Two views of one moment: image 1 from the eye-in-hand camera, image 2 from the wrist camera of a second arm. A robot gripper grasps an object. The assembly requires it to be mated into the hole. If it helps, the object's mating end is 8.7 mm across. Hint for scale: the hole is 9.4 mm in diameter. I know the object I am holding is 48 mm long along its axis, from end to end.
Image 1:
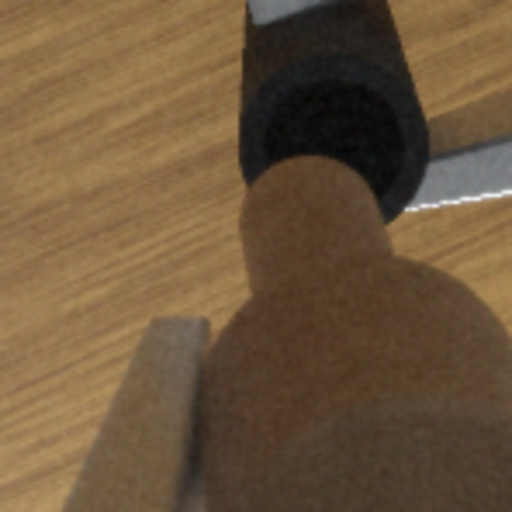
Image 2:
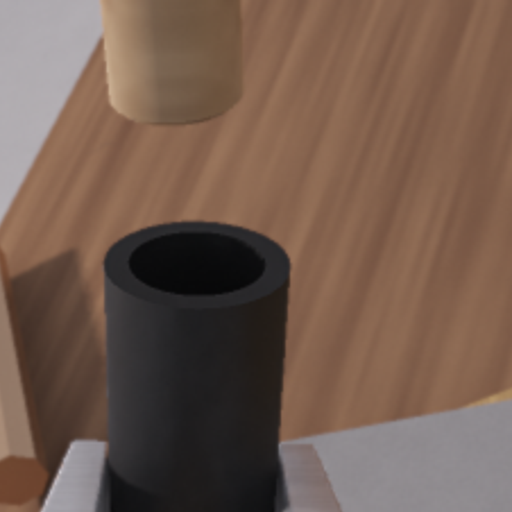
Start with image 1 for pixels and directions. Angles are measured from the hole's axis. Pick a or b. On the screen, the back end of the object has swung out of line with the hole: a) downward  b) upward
a
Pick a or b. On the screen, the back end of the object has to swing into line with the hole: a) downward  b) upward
b
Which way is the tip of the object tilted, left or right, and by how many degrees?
Left, 4 degrees
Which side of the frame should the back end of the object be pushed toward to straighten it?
Left
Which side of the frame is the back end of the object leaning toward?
Right
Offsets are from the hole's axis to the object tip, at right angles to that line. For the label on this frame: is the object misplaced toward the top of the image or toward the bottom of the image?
Bottom
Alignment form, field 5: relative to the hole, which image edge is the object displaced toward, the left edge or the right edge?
Left edge
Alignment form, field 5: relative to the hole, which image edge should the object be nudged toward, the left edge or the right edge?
Right edge
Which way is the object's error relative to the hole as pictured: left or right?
Left
